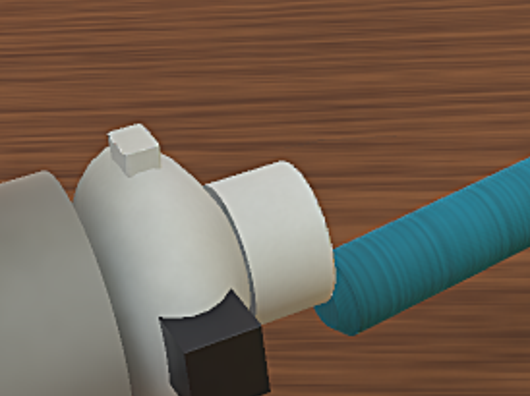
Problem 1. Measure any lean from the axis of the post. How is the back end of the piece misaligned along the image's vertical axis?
Tilted up

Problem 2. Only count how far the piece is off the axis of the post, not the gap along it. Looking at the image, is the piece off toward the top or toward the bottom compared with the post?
It's off toward the top of the image.

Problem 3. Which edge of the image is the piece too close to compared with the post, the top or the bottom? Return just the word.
top

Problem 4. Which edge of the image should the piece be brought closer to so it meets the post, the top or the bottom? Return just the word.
bottom

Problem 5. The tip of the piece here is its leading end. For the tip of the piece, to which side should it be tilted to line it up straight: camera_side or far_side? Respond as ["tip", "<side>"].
["tip", "far_side"]

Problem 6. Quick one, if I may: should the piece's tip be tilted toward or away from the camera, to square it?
Away

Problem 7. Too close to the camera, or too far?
Too close.

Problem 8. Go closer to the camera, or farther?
Farther.
